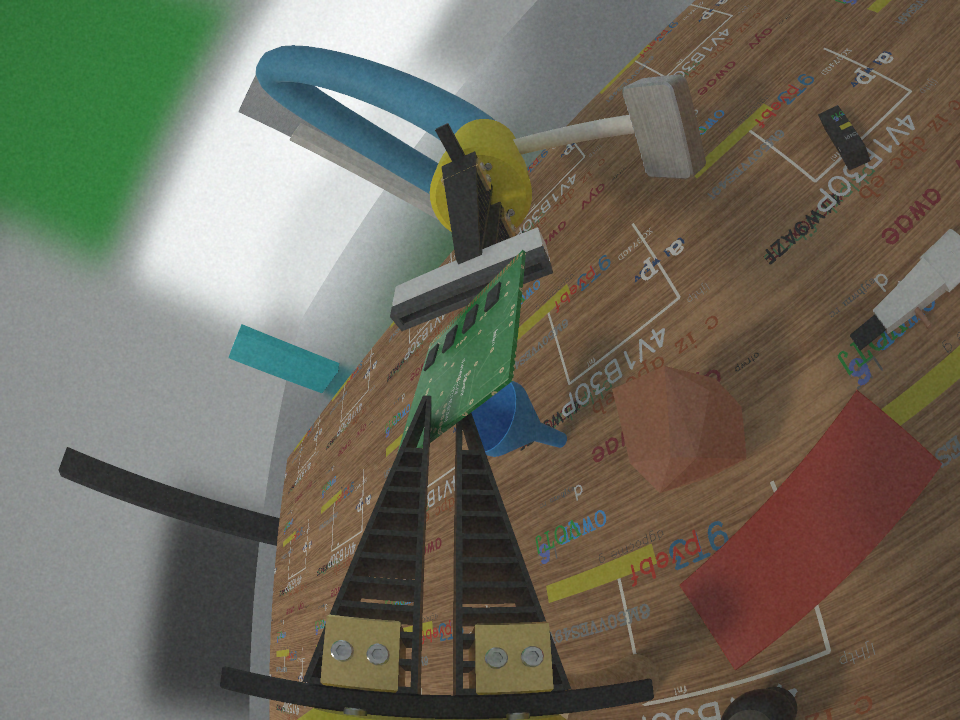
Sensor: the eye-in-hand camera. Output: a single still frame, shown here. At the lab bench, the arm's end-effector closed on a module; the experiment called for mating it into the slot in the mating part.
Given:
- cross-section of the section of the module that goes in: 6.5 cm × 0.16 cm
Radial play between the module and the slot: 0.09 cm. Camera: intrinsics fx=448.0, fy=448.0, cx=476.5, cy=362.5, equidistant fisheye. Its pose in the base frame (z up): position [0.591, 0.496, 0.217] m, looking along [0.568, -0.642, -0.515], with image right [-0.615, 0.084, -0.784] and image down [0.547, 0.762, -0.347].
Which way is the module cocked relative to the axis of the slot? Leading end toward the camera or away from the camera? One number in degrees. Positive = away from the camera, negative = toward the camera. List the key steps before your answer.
If it were straight, the module would be seen about 39° from end-on
It's seen about 38° from end-on
Its tail end leans 39 - 38 = 1° toward the camera, so its leading end points away from the camera
Final answer: +1

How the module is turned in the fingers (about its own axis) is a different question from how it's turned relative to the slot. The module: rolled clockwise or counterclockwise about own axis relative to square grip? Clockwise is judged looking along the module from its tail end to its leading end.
clockwise

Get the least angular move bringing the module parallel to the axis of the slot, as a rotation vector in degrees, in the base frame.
[-8, 0, 4]

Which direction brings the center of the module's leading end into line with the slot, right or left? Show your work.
Leading end at (473, 301), slot at (468, 295)
Gap along the axis ≈ 6.5 mm
Pushed straight in, it lands at (473, 291)
Its miss has a component of 5.0 px right
Scale that way ≈ 2.36 px/mm
Offset = 5.0 / 2.36 = 2.1 mm
Final answer: left

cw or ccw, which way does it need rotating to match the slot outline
cw

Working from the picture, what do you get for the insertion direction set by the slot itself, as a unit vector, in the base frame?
[0.00, -1.00, -0.09]

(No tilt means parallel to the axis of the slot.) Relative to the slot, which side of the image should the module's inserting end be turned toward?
Left

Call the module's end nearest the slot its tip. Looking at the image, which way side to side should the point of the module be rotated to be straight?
Left

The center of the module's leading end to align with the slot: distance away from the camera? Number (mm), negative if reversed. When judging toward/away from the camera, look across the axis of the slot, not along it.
+1.7

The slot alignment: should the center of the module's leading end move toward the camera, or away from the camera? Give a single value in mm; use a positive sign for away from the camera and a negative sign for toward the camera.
+1.7

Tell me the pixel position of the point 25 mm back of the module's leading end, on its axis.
(463, 342)

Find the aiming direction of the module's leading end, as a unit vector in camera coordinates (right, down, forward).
[0.13, -0.70, 0.70]

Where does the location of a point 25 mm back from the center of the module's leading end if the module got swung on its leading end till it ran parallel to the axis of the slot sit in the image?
(473, 343)

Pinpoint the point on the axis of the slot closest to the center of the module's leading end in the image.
(468, 304)
